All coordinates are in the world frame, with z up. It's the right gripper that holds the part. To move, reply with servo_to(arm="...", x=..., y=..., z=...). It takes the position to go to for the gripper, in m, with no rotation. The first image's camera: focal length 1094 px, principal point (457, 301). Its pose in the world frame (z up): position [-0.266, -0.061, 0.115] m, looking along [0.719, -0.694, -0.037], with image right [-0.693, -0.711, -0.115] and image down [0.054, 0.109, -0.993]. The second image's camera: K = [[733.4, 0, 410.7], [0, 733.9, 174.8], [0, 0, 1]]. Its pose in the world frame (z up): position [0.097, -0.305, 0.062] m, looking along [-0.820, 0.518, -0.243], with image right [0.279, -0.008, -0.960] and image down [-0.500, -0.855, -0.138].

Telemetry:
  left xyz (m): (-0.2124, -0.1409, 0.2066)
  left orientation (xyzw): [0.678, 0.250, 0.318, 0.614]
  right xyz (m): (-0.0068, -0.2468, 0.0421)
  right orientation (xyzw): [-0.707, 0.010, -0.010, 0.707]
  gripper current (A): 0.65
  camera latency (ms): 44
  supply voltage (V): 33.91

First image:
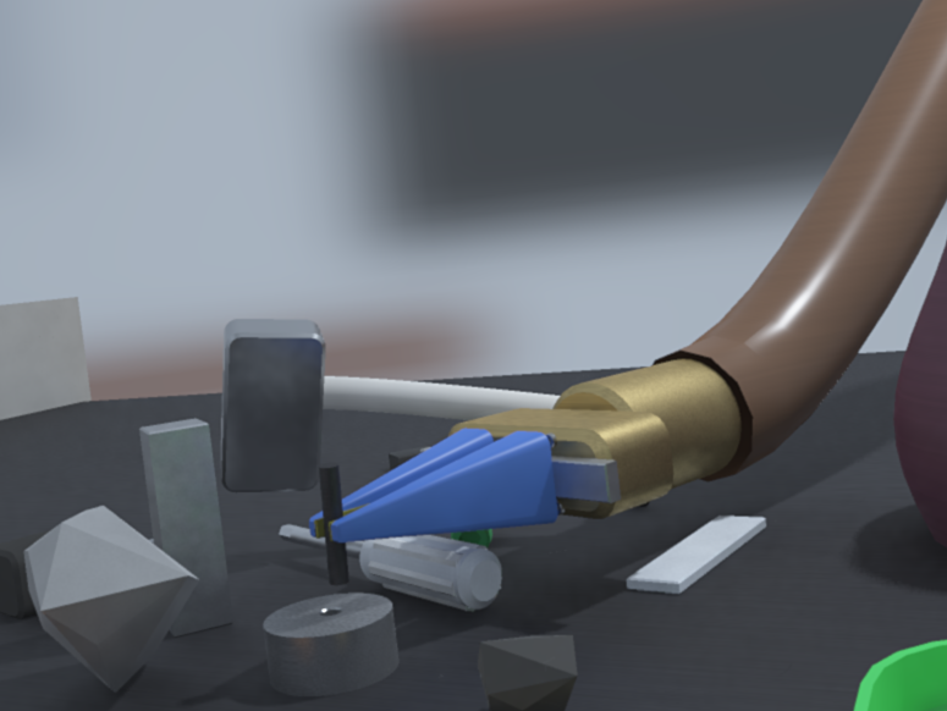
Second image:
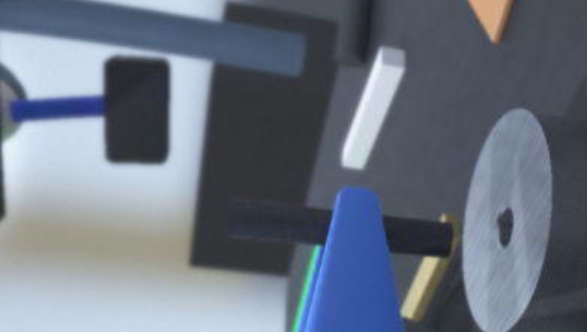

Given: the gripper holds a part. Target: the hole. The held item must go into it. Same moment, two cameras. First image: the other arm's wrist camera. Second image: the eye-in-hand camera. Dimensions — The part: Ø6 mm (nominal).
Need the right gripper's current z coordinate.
0.0421 m

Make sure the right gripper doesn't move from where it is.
servo_to(arm="right", x=-0.0068, y=-0.2468, z=0.0421)
